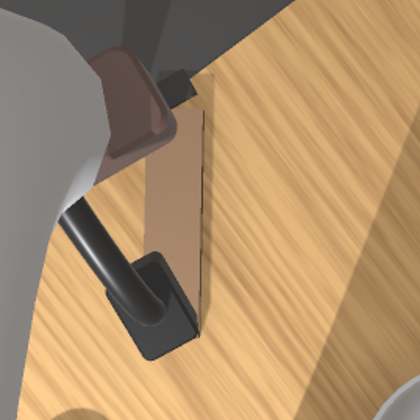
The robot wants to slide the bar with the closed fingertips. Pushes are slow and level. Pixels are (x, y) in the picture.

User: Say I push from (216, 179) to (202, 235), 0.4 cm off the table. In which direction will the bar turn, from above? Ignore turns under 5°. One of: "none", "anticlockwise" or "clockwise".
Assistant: none
